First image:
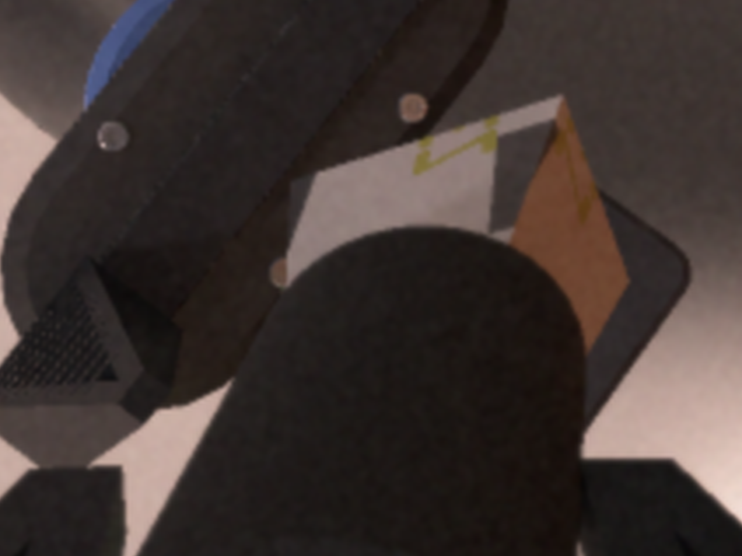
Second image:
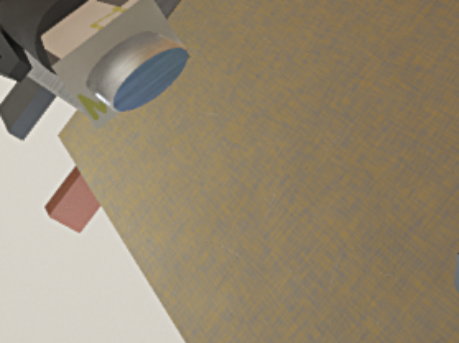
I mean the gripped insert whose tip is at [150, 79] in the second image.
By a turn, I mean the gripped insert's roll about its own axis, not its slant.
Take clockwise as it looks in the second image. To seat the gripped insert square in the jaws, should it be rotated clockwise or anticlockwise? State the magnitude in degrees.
19 degrees anticlockwise
